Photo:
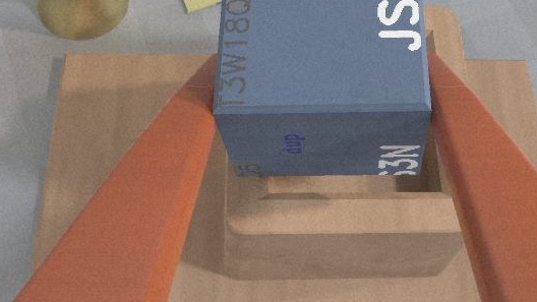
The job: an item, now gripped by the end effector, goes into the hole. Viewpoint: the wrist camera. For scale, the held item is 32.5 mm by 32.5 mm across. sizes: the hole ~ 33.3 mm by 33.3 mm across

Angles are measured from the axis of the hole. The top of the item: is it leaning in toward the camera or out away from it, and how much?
In toward the camera, 3 degrees
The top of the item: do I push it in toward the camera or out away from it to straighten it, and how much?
Out away from the camera, 3 degrees
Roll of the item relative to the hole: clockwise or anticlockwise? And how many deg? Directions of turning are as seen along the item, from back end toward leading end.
clockwise, 2 degrees
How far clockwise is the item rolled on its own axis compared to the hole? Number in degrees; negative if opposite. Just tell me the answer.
+2
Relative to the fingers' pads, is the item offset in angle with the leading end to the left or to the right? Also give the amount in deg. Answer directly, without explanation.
right, 2 degrees
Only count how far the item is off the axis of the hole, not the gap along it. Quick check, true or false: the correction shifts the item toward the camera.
False
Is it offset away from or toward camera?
Toward
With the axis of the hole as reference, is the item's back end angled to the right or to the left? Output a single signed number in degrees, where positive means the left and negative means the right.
+8
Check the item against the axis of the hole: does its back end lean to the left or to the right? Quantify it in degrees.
left, 8 degrees
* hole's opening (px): (352, 108)
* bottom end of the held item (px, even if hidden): (327, 94)
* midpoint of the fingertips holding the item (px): (324, 62)
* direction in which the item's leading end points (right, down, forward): [0.04, 0.53, 0.85]
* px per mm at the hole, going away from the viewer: 4.5
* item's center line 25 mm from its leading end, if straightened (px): (345, 26)
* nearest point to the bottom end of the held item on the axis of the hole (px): (358, 90)
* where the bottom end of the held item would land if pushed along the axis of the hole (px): (323, 112)
